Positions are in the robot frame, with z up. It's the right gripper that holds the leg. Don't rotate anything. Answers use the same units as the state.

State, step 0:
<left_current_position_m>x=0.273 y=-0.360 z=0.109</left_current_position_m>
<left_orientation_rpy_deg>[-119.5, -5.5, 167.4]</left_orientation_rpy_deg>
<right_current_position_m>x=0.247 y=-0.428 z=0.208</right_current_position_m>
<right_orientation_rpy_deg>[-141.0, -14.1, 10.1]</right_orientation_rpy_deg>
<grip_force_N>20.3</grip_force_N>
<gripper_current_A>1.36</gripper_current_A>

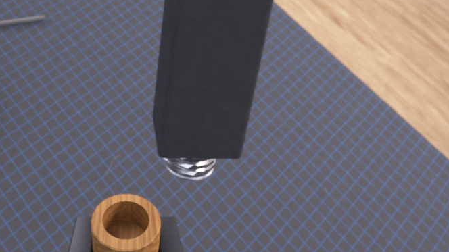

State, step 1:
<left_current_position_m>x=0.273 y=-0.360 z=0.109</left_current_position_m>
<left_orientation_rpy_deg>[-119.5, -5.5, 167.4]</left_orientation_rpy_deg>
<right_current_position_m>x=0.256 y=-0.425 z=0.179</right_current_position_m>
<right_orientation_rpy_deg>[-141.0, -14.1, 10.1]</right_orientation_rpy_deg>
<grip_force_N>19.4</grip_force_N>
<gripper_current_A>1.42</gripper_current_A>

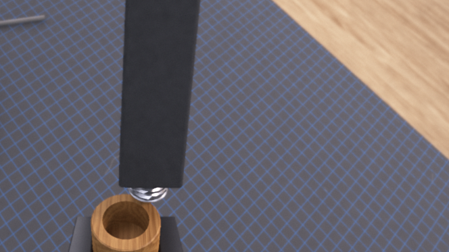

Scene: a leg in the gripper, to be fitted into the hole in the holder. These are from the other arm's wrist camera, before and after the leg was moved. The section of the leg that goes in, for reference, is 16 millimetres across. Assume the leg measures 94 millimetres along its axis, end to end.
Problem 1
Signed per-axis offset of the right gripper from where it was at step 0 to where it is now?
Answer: x=0.009 y=0.003 z=-0.029

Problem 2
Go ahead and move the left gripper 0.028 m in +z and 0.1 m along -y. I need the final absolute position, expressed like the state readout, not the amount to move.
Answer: x=0.273 y=-0.460 z=0.137
